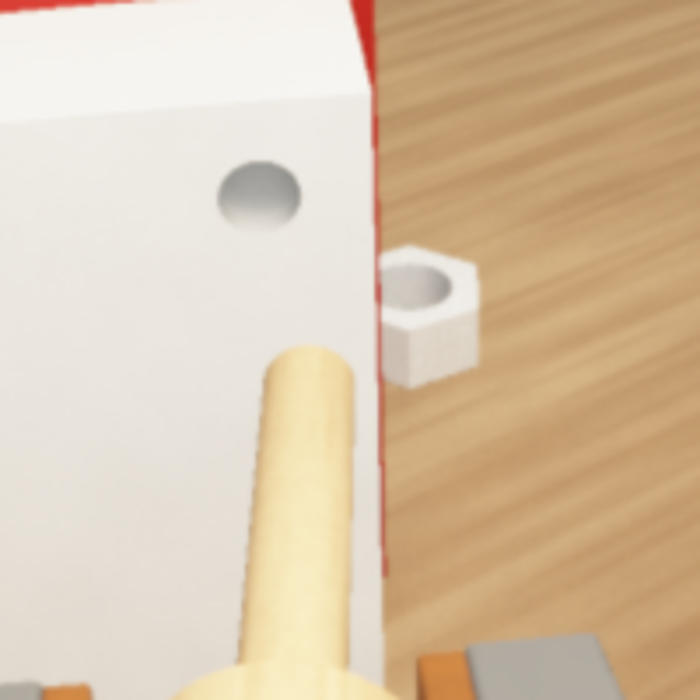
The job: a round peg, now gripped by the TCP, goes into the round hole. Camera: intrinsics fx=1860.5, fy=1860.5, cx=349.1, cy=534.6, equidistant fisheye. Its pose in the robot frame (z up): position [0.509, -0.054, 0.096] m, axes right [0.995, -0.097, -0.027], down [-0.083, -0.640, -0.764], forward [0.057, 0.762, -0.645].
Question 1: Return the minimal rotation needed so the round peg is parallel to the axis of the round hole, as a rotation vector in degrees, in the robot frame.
[2, 0, 6]

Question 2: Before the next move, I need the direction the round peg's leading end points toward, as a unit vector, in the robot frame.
[0.11, 0.99, -0.03]

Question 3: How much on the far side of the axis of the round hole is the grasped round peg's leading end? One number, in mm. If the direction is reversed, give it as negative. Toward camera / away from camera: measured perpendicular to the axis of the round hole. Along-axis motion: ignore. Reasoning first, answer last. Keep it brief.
Leading end at (309, 383), round hole at (259, 197)
Gap along the axis ≈ 30.8 mm
Pushed straight in, it lands at (276, 146)
Its miss has a component of 48.8 px nearer to the camera
Scale that way ≈ 11.59 px/mm
Offset = 48.8 / 11.59 = 4.2 mm
Answer: -4.2

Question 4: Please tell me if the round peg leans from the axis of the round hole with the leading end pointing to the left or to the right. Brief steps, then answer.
Leading end at (309, 383)
20 mm back along its center line: (296, 598)
If it were straight, that would be at (340, 603)
The difference has a component of 42.4 px to the left
At about 19.08 px/mm, that's 42.4 / 19.08 = 2.2 mm
Its back end leans asin(2.2 / 20) = 6° that way, so its leading end points to the right
Answer: right

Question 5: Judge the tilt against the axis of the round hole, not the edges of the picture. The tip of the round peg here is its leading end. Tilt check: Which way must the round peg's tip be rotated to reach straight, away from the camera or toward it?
The tip must be rotated 2° toward the camera.

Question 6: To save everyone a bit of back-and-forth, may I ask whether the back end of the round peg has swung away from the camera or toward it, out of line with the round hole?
Toward

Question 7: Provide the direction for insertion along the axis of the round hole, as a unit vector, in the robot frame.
[0.00, 1.00, 0.00]
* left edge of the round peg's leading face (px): (263, 386)
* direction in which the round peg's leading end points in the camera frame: [0.02, -0.63, 0.78]
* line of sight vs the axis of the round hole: 30°
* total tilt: 7°
